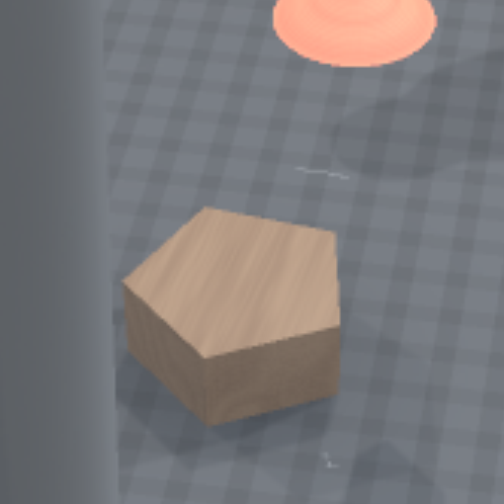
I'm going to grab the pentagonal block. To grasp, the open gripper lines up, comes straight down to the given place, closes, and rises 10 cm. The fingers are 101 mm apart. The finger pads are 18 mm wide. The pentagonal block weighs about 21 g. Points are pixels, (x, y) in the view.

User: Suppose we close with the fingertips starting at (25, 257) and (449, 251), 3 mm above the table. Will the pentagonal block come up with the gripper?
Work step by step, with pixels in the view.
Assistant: Way in: clear.
The fingers overlap it by 18 mm from their tips.
They meet a corner or a slope.
That's too steep for friction to hold.
Answer: No.
